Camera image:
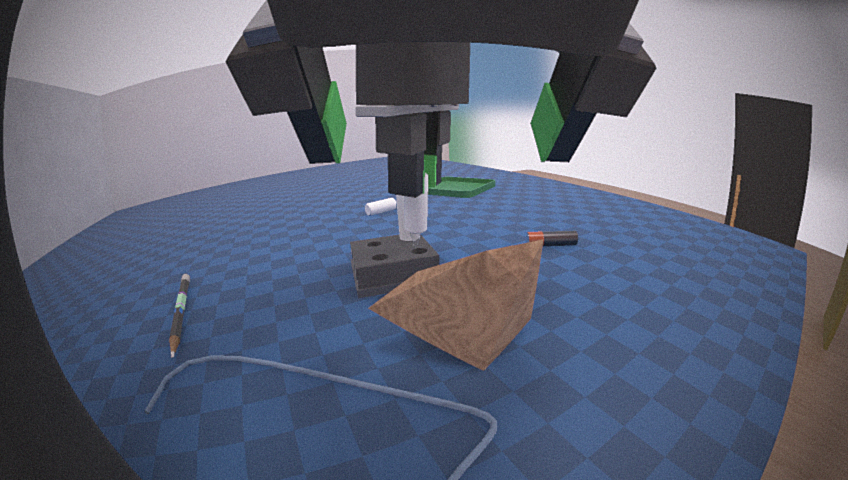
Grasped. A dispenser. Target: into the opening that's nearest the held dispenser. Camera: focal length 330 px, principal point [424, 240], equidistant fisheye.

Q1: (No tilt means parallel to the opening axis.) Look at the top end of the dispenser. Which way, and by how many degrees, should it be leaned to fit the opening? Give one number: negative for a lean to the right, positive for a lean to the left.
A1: +4°

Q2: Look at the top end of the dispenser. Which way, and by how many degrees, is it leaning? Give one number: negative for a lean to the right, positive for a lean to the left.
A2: -4°

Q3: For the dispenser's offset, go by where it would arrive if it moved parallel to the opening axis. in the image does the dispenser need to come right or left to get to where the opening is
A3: right

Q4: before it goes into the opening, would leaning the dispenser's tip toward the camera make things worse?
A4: no

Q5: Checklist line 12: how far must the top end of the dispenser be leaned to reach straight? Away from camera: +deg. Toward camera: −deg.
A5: 6°

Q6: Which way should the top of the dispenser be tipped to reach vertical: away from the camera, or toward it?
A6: away
